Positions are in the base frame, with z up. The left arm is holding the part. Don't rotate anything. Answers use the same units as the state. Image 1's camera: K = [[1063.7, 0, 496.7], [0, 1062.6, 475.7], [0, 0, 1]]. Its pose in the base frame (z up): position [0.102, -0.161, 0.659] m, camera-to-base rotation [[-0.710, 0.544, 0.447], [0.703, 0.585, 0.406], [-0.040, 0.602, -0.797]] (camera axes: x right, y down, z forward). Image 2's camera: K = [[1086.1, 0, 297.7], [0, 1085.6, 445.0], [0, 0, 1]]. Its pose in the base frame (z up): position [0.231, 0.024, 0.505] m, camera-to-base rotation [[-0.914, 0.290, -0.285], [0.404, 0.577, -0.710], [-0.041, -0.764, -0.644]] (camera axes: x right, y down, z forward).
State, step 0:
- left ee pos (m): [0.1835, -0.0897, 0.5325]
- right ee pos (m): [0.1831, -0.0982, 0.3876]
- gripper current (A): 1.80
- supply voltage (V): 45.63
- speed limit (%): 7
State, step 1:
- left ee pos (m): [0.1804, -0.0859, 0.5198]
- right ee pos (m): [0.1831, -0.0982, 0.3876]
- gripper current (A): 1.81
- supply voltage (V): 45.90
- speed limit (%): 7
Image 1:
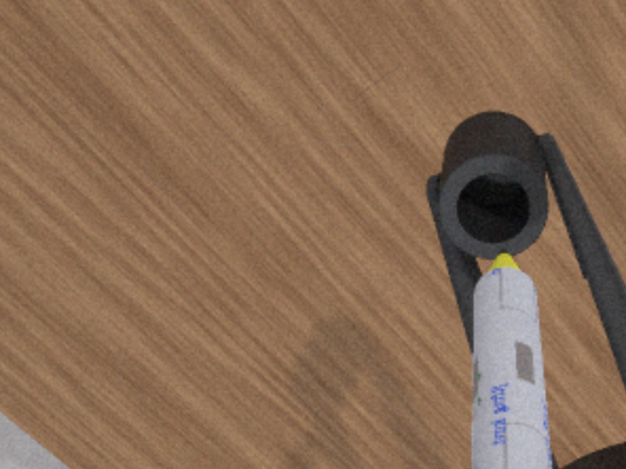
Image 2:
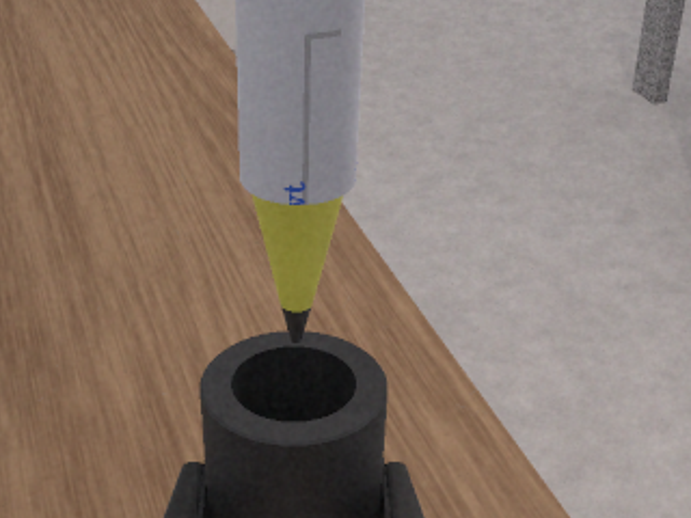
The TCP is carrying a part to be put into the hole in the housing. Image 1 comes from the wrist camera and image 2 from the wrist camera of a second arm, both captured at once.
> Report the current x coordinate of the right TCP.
0.1831
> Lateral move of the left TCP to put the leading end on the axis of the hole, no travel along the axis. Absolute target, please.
[0.1782, -0.0917, 0.5198]
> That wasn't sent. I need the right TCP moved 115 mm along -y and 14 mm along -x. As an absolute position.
[0.1691, -0.2132, 0.3876]
